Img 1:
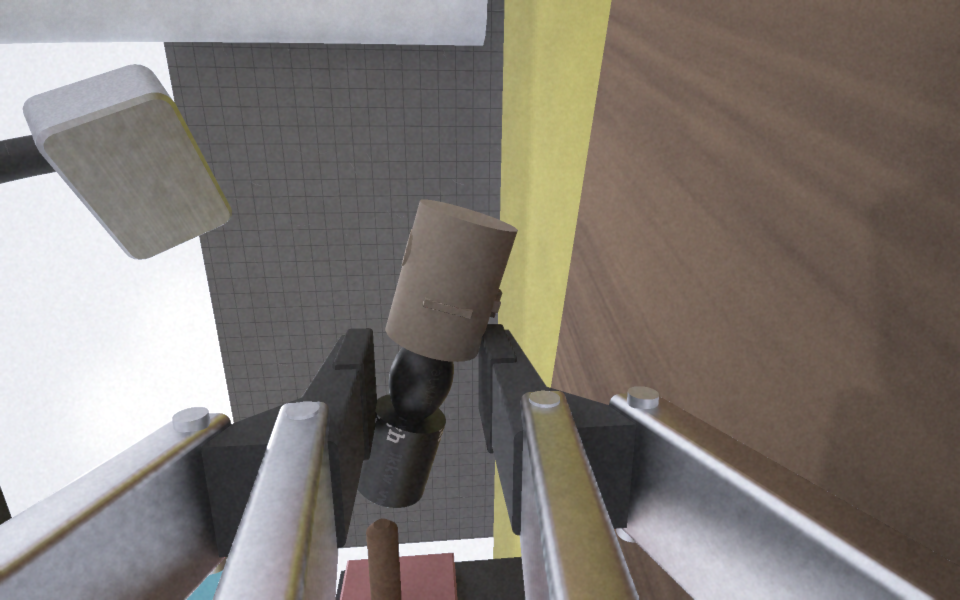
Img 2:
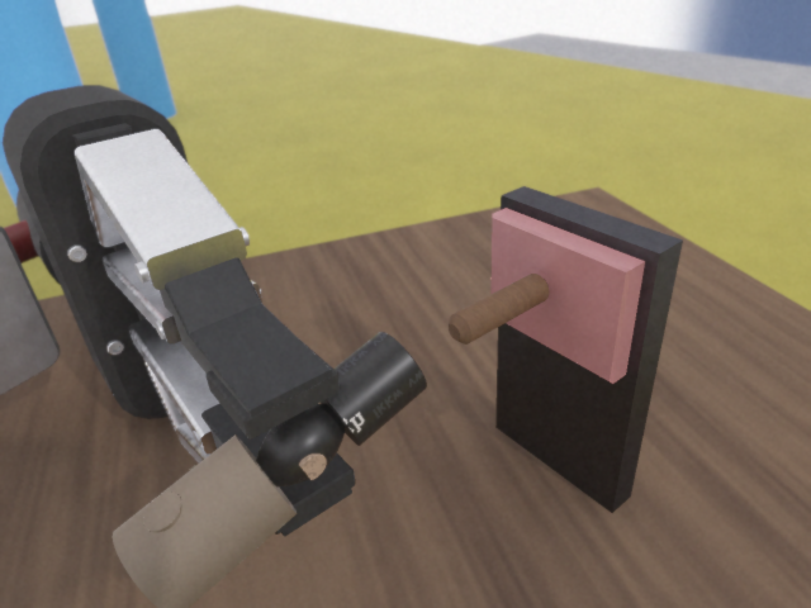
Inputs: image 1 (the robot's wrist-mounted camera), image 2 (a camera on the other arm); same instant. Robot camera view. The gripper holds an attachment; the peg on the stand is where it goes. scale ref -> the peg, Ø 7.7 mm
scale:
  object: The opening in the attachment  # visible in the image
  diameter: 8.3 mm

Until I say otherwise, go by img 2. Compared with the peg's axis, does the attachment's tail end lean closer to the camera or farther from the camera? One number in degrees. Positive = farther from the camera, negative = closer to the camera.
+13
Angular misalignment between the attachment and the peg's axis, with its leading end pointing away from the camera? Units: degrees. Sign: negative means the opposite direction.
-13
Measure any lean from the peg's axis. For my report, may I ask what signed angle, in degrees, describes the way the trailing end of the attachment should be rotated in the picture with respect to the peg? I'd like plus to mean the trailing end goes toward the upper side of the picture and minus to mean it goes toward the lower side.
+11°
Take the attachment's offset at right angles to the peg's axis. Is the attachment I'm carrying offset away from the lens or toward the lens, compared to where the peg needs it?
It's offset away from the lens.
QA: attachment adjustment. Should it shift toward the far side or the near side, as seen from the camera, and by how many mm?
Near side, 4 mm
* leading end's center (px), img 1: (389, 484)
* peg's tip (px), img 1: (381, 524)
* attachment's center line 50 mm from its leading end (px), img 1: (448, 285)
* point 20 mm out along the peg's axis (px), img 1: (377, 451)
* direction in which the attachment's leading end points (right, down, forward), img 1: [-0.29, 0.92, 0.26]
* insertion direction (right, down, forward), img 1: [0.00, 0.96, 0.28]
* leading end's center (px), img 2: (403, 359)
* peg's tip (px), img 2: (454, 332)
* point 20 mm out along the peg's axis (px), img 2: (384, 369)
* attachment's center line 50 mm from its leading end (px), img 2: (214, 516)
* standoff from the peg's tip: 13 mm
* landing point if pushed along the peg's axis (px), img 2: (446, 336)
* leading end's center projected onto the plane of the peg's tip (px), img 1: (392, 531)
